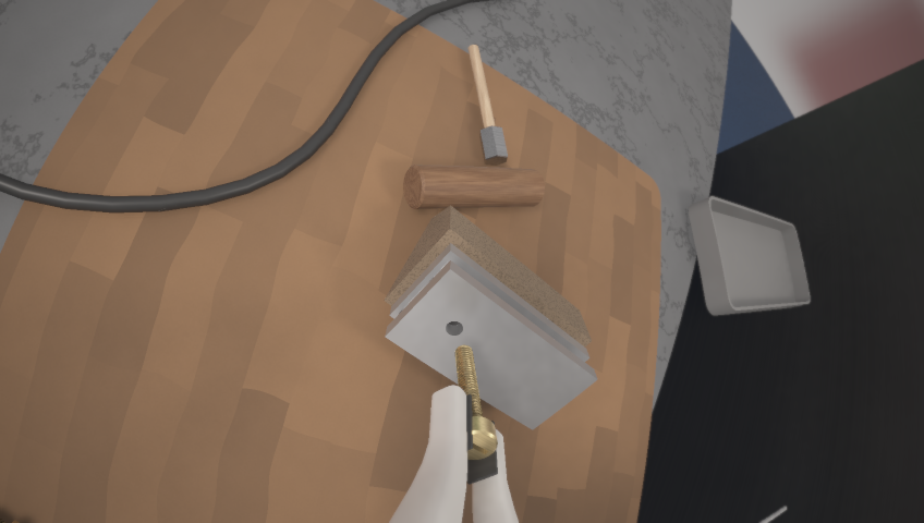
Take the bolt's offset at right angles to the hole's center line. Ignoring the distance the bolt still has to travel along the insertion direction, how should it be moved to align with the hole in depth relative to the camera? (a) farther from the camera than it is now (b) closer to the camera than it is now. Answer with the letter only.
a
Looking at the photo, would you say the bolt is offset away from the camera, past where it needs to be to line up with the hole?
No
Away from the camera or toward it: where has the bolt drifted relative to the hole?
Toward it
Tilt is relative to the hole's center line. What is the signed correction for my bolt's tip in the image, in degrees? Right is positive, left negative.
3°
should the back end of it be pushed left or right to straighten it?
left
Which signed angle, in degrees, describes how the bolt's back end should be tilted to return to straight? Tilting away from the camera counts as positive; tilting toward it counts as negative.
+2°
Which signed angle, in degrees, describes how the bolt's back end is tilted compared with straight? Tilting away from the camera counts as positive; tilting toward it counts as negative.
-2°
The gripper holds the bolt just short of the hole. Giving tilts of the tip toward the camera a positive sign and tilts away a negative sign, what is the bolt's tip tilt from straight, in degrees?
-2°
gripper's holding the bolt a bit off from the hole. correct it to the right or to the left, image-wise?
to the left
